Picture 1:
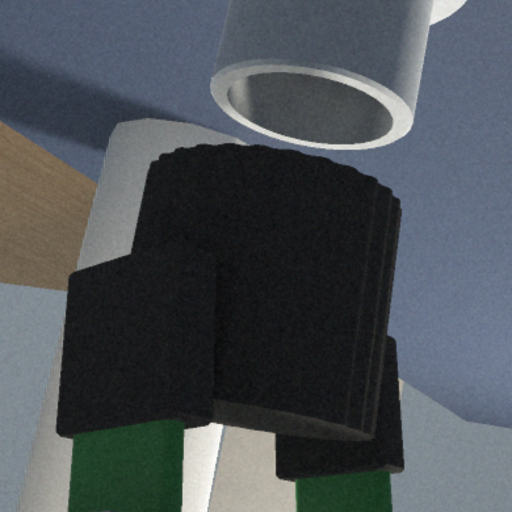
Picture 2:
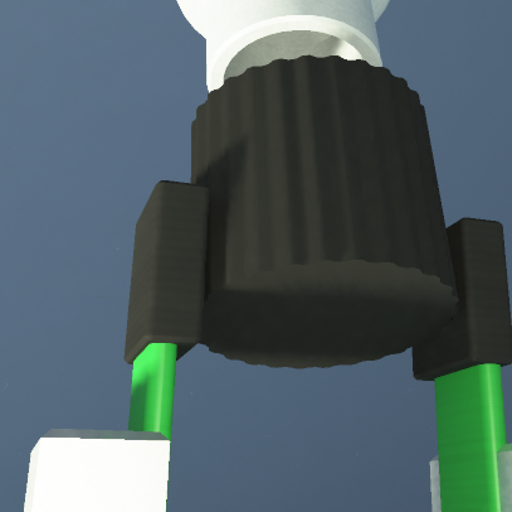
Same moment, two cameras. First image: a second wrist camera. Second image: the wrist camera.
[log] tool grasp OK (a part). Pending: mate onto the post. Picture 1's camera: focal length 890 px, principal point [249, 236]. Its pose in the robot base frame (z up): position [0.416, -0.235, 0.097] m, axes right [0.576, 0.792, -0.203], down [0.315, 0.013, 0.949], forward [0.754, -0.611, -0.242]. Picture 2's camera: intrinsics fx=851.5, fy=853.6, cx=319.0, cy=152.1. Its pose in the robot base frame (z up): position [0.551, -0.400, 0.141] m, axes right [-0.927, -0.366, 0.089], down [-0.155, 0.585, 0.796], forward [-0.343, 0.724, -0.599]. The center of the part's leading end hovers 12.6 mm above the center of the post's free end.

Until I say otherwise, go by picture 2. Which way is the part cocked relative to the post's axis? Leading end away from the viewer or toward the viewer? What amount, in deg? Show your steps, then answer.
If it were straight, the part would be seen about 52° from end-on
It's seen about 55° from end-on
Its back end leans 55 - 52 = 3° away from the viewer, so its leading end points toward the viewer
=> 3° toward

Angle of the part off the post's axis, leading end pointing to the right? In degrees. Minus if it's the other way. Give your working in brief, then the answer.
Leading end at [309, 131]
30 mm back along its center line: [324, 316]
If it were straight, that would be at [327, 311]
The difference has a component of 3.8 px to the left
At about 7.63 px/mm, that's 3.8 / 7.63 = 0.5 mm
Its back end leans asin(0.5 / 30) = 1° that way, so its leading end points to the right
=> 1

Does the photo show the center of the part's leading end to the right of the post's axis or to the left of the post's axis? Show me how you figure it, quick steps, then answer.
Leading end at [309, 131], post at [295, 82]
Gap along the axis ≈ 12.6 mm
Pushed straight on, it lands at [302, 69]
Its miss has a component of 8.3 px to the right
Scale that way ≈ 6.19 px/mm
Offset = 8.3 / 6.19 = 1.3 mm
=> right

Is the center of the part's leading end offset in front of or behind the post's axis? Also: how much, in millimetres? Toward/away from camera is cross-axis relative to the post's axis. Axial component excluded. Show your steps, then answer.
Picture 2: leading end at [309, 131], post at [295, 82]
Picture 1: leading end at [273, 195], post at [309, 111]
Let g be the gap along the axis, d the offset away from picture 2's camera, and s the offset to the right in picture 2
s ≈ 1.3 mm
In picture 2 it looks 7.5 mm out along the axis: 0.75 g + 0.66 d = 7.5
In picture 1 it looks 12.3 mm out along the axis: 0.92 g - 0.34 d - 0.19 s = 12.3
Solving: g = 12.6 mm, d = -2.9 mm
=> 2.9 mm in front
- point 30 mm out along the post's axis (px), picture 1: [266, 319]
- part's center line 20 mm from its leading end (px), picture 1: [250, 336]
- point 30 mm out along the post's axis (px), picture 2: [310, 240]
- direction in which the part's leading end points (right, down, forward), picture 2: [-0.07, -0.83, 0.55]
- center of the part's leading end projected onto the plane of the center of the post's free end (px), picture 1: [291, 112]
